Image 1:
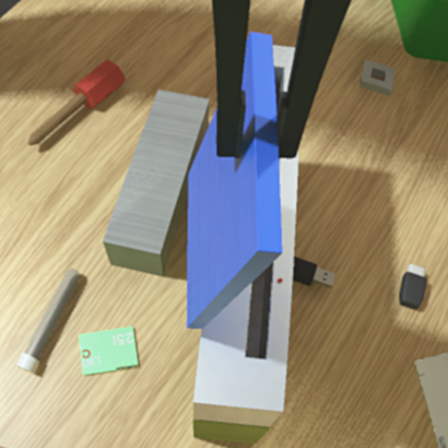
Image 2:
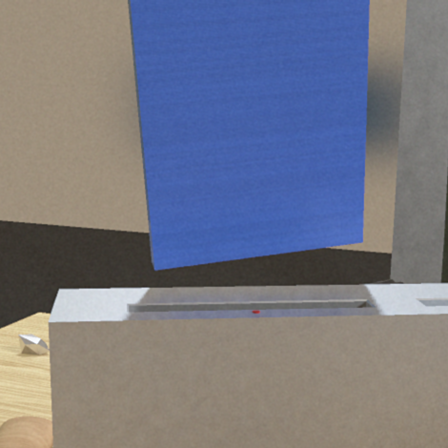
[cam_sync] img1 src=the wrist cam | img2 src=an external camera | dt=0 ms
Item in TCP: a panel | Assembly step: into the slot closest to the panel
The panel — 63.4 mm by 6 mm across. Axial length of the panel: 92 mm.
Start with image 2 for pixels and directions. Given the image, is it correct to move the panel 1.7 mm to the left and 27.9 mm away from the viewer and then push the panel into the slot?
Not yet. That move goes the wrong way. Tilt the panel's top 3° to the right and 12° away from the viewer, pivoting on its bottom. Roll it 6° clockwise, as seen from its top. Shift the panel 1.7 mm to the left and 27.9 mm toward the viewer. Then guide it straight in.
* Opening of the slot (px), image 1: [262, 278]
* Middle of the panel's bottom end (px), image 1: [195, 248]
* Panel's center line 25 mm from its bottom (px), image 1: [208, 225]
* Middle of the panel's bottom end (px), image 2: [259, 252]
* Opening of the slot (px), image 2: [252, 305]
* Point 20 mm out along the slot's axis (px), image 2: [253, 231]
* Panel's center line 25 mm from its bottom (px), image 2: [256, 171]
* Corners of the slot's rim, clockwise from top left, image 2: [128, 304], [366, 299], [374, 306], [128, 311]
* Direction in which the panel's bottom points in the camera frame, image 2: [0.03, 0.90, 0.43]
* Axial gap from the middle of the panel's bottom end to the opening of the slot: 9.0 mm
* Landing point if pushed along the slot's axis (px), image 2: [258, 281]
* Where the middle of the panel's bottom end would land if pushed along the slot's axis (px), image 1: [195, 257]
